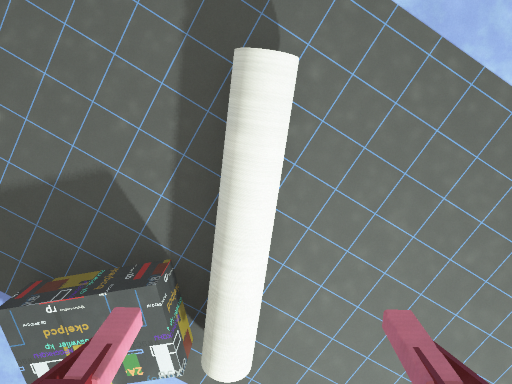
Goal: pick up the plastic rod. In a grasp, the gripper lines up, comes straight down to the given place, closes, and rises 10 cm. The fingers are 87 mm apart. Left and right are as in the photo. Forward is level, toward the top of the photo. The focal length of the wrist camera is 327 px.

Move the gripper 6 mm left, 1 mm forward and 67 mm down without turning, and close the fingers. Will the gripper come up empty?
Yes.

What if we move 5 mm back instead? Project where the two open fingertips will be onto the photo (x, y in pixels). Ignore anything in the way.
(143, 328) and (380, 331)

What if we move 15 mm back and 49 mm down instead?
(178, 282) and (345, 283)

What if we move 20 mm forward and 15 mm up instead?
(119, 290) and (406, 292)

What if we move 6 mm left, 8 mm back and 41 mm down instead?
(161, 279) and (338, 280)
